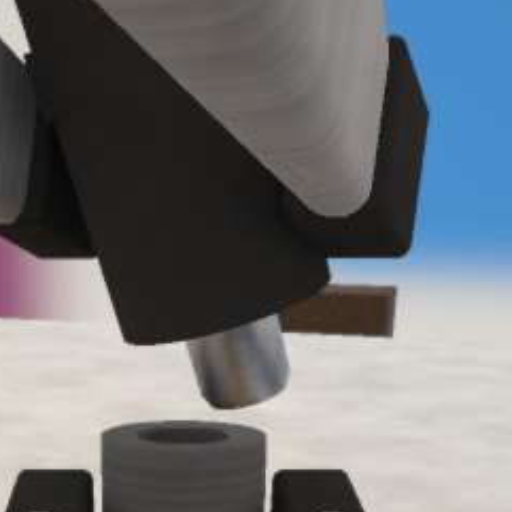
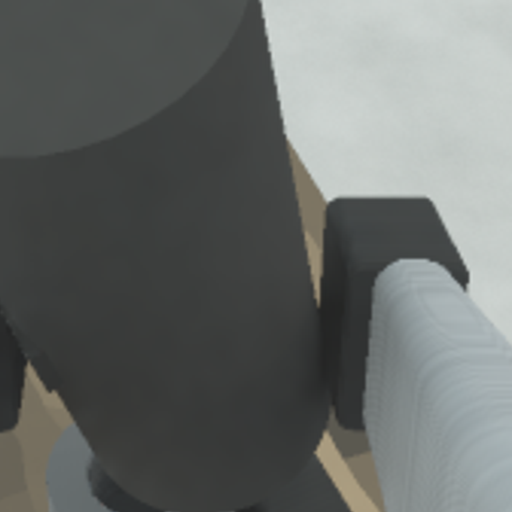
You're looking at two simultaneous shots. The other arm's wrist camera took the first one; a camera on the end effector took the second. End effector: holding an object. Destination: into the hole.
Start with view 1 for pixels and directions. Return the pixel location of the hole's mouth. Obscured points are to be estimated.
[183, 434]
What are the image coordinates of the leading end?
[248, 394]
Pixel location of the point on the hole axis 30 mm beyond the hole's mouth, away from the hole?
[185, 207]
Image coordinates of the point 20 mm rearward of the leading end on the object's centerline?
[208, 245]
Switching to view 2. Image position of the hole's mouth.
[142, 472]
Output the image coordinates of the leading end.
[222, 439]
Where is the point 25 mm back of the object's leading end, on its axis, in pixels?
[185, 342]
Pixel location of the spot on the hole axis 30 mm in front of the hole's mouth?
[140, 298]
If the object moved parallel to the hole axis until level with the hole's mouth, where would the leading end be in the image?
[220, 471]
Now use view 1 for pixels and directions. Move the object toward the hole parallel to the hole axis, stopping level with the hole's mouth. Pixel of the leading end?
[247, 440]
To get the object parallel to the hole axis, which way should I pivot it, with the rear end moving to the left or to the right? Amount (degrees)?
16° right
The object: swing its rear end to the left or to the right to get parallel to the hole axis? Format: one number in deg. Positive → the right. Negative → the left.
16
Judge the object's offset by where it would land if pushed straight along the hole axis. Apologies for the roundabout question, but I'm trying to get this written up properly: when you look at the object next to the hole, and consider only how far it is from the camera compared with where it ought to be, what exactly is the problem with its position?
It's too close to the camera
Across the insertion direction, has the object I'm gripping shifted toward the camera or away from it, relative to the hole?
It has shifted toward the camera.
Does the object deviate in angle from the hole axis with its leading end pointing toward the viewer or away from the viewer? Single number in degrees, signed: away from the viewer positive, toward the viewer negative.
9
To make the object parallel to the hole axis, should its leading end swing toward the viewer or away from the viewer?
toward
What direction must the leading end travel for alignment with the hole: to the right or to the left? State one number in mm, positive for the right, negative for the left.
-9
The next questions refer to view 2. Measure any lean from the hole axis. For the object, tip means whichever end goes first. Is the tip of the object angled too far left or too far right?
Too far right
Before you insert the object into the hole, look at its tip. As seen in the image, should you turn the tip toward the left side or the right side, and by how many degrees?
The left side, 11 degrees
